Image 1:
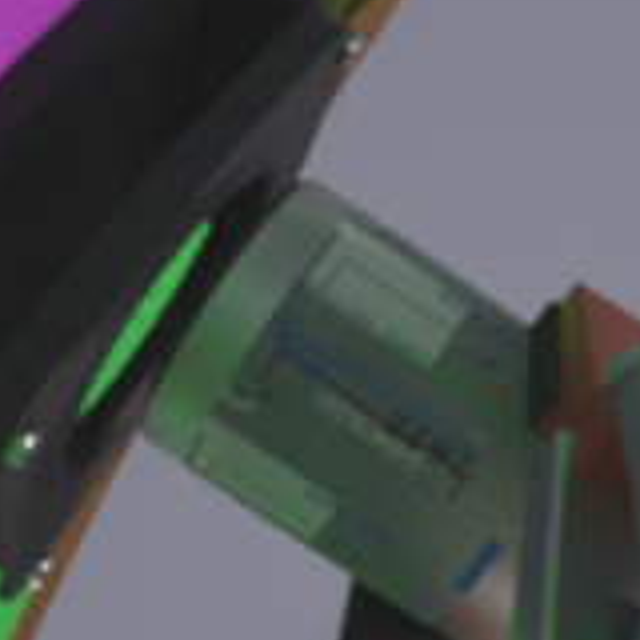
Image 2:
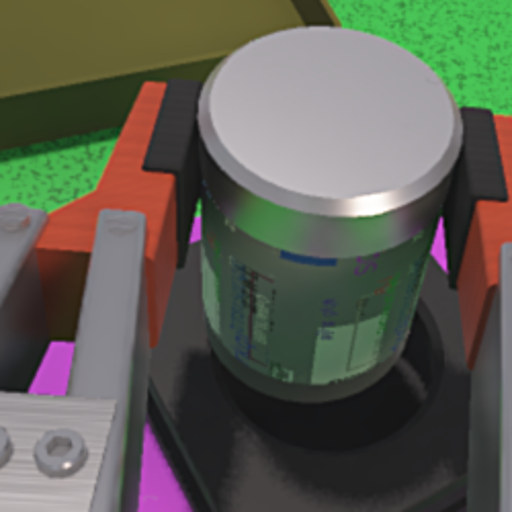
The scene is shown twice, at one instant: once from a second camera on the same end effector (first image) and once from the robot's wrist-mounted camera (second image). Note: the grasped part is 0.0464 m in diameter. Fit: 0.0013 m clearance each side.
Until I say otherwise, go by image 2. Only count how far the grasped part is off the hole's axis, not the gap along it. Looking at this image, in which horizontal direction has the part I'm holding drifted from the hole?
To the left.
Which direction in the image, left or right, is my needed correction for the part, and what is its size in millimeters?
Right, 6 mm
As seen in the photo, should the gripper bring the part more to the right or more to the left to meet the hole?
It should bring it more to the right.
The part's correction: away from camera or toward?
Toward the camera.
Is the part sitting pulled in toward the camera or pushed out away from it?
Pushed out away from the camera, 5 mm.
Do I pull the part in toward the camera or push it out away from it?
Pull it in toward the camera, 5 mm.
